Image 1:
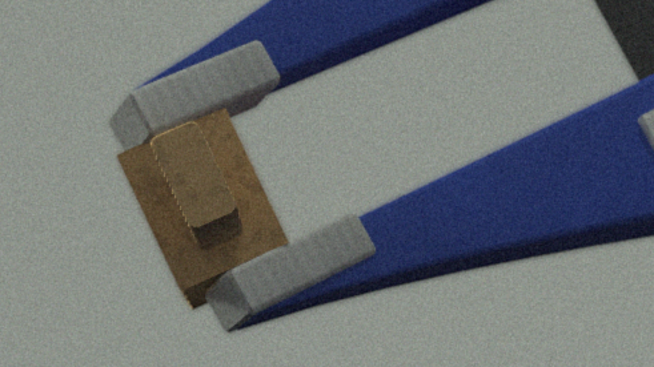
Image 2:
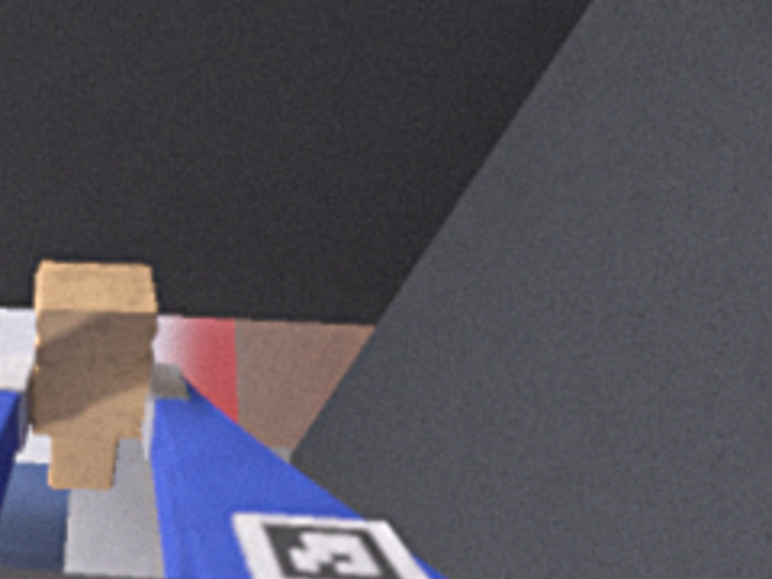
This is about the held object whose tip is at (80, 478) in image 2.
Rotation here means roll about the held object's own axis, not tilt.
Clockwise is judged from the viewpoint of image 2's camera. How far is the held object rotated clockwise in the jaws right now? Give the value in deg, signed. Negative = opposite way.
-3.7
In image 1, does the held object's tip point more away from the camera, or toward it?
toward
